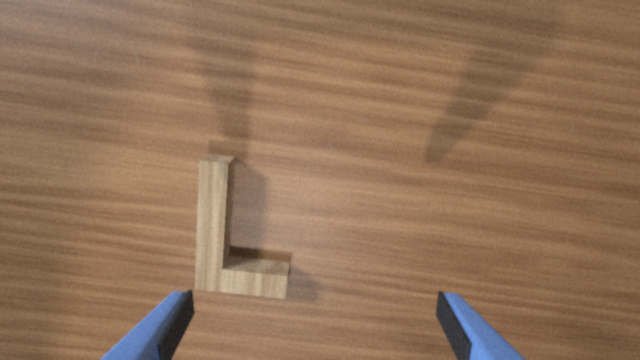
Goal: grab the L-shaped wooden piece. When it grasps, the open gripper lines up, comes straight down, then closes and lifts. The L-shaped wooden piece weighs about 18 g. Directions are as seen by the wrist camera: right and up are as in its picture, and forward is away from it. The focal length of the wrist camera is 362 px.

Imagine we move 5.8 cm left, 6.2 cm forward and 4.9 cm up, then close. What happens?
It's held firmly, and lifts cleanly.
